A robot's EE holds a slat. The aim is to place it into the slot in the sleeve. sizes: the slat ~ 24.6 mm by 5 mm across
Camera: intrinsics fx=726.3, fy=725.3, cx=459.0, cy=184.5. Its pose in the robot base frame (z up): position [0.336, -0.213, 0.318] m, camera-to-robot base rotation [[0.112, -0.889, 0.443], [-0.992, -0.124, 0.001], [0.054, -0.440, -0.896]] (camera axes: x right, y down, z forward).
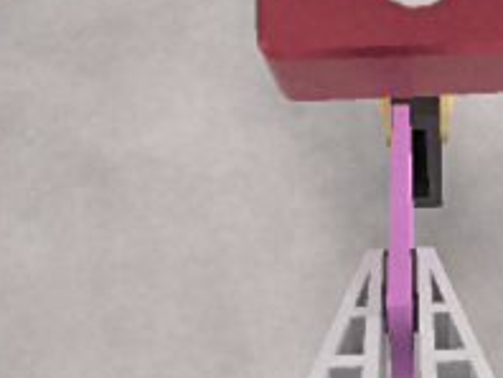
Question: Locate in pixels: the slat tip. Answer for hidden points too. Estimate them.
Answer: (402, 138)
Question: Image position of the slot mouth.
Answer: (418, 164)
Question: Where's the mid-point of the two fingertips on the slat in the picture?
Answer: (401, 270)
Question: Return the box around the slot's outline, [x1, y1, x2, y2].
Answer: [406, 129, 429, 198]
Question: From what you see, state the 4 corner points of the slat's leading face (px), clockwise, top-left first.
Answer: (393, 104), (408, 104), (411, 170), (396, 171)
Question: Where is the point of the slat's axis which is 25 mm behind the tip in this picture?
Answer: (402, 177)
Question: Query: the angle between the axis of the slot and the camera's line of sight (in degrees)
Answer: 29
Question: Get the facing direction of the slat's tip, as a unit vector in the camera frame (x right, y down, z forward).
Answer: [-0.06, -0.52, 0.85]
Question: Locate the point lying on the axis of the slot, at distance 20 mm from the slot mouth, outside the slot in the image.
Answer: (419, 195)
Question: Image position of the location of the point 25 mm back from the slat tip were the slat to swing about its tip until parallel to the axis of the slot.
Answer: (402, 176)
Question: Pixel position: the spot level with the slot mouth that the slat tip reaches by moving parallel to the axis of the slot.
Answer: (402, 137)
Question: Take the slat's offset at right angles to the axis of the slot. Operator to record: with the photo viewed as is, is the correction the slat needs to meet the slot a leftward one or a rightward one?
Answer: Rightward
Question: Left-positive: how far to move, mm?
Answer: -4.9 mm
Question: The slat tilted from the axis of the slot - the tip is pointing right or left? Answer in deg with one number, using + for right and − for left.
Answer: 0
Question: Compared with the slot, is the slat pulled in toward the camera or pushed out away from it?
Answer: Pulled in
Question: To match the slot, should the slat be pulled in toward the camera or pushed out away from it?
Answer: Pushed out
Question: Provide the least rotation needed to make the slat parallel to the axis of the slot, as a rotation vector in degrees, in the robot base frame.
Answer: [0, 0, 0]
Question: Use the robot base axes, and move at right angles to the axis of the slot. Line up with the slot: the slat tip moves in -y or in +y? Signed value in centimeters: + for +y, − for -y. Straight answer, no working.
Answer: -0.58
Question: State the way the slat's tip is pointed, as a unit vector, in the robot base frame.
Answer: [0.83, 0.13, -0.54]
